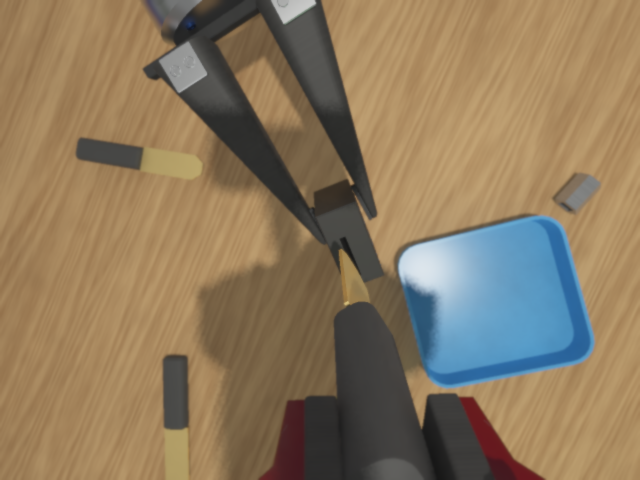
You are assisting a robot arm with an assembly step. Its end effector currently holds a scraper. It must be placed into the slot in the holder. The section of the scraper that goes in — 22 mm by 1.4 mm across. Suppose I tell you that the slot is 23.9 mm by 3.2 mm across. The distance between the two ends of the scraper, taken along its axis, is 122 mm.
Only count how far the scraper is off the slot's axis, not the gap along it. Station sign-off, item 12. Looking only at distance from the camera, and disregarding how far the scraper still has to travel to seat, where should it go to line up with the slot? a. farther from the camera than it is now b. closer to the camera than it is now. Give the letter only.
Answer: a
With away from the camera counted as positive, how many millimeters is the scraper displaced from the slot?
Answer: -8.4 mm
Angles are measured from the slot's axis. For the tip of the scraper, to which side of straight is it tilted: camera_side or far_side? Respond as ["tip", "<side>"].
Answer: ["tip", "far_side"]
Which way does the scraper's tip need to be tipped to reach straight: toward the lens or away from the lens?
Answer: Toward the lens, by 8°.
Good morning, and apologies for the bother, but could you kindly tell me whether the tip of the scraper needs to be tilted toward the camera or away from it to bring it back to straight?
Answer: Toward
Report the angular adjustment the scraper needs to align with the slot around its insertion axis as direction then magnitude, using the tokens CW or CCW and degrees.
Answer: CW 9
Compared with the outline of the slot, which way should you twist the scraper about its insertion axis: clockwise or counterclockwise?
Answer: Twist it clockwise.
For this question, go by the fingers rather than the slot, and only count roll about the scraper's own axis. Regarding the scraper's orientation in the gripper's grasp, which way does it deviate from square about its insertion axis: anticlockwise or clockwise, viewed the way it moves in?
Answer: Anticlockwise
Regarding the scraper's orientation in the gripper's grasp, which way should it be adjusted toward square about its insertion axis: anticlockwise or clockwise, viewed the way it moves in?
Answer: Clockwise
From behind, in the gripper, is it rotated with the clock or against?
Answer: against
